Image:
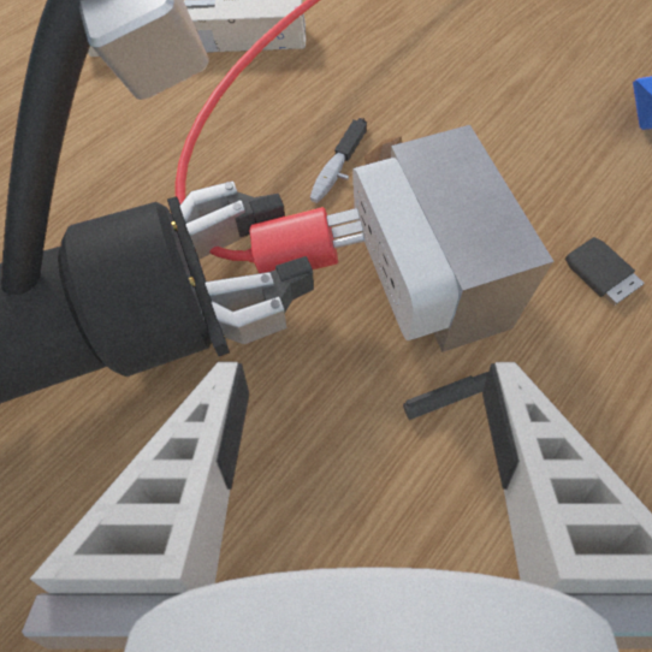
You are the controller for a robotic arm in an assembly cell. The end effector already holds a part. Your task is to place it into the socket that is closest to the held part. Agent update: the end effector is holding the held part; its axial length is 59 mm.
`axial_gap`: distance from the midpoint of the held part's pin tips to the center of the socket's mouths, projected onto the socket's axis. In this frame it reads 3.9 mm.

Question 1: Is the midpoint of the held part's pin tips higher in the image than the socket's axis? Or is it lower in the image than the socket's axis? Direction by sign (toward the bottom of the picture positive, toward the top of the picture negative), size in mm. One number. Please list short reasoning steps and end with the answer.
Tip at [362, 227], socket at [366, 221]
Gap along the axis ≈ 3.9 mm
Pushed straight in, it lands at [369, 225]
Its miss has a component of 5.0 px toward the bottom of the picture
Scale that way ≈ 1.84 px/mm
Offset = 5.0 / 1.84 = 2.7 mm
Final answer: 2.7
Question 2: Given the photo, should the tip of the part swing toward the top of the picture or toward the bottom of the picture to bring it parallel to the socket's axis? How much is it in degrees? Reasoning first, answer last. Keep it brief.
Tip at [362, 227]
50 mm back along its center line: [273, 250]
If it were straight, that would be at [272, 254]
The difference has a component of 3.6 px toward the top of the picture
At about 1.87 px/mm, that's 3.6 / 1.87 = 1.9 mm
Its rear end leans asin(1.9 / 50) = 2° that way, so its tip points toward the bottom of the picture
Final answer: up, 2 degrees
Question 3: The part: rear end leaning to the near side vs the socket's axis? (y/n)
no
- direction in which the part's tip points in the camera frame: [0.97, -0.23, -0.06]
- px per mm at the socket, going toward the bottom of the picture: 1.8
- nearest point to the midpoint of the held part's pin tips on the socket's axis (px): [359, 223]
